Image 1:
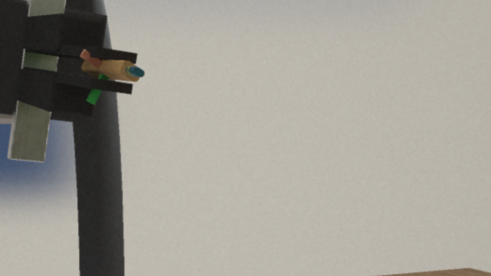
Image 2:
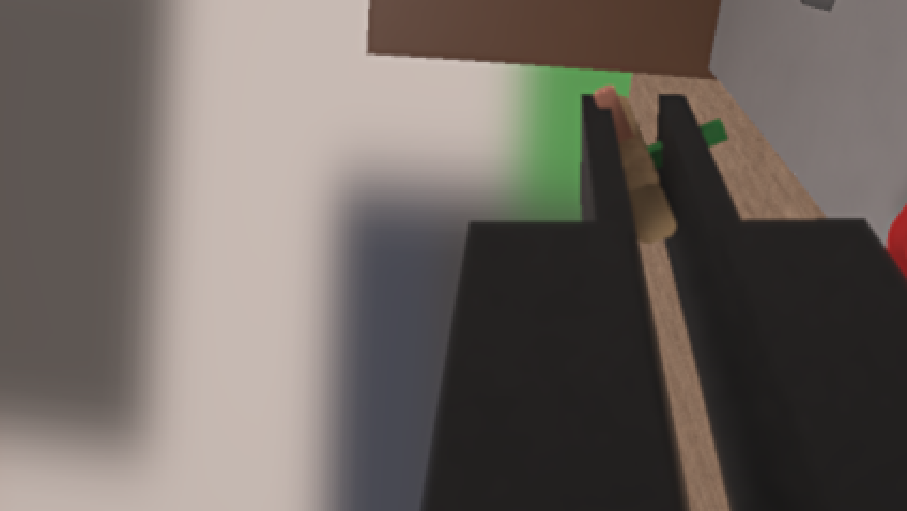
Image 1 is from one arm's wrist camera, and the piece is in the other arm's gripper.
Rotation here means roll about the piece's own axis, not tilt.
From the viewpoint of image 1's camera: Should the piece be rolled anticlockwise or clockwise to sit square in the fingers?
anticlockwise
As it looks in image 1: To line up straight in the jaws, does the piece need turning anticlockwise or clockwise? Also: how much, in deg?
anticlockwise, 22.5 degrees
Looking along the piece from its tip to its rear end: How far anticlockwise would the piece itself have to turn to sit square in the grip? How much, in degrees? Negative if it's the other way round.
+22.5
